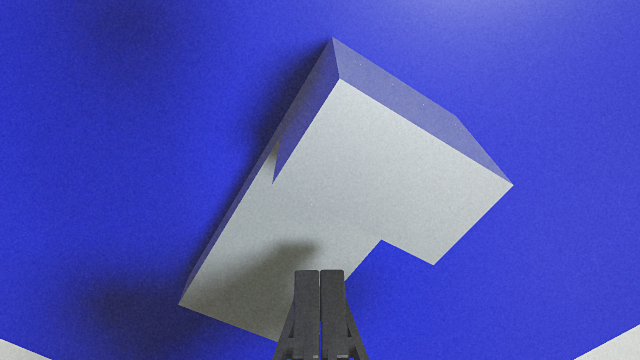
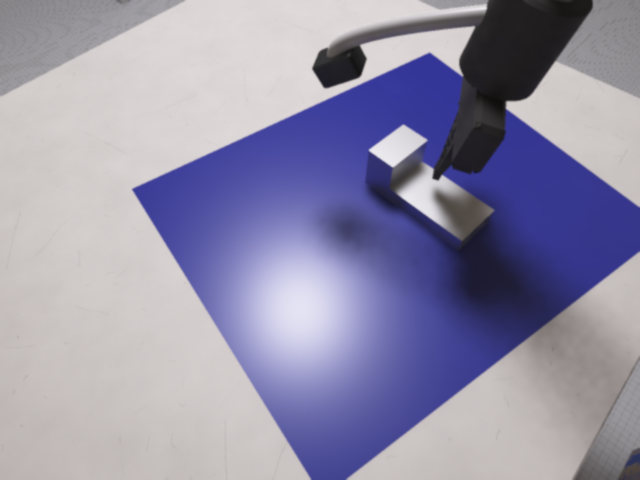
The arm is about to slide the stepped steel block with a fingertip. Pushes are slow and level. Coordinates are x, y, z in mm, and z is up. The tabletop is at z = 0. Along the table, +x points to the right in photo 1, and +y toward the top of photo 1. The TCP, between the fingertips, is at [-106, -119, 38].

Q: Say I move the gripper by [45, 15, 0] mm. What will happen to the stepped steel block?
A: It slides along with almost no turn.

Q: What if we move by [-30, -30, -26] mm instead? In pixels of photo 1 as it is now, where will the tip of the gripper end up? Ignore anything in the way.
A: [250, 284]

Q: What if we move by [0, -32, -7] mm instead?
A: [319, 320]
